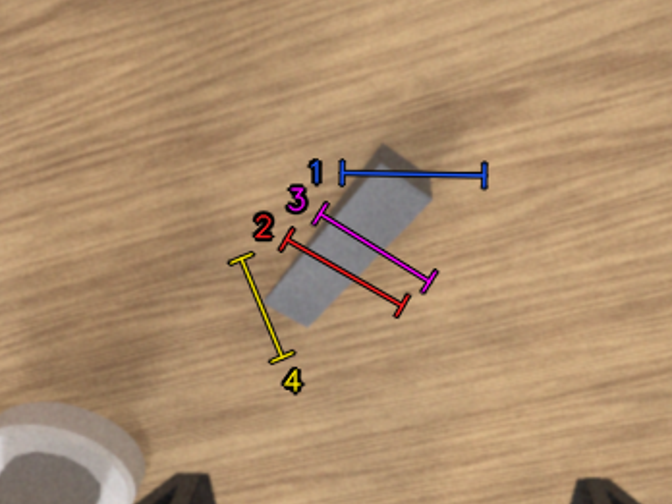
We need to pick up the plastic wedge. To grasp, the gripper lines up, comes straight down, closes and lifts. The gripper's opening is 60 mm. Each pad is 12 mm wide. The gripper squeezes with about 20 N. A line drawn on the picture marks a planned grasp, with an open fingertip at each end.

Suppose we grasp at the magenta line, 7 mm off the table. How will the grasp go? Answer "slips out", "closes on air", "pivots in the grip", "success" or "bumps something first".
success
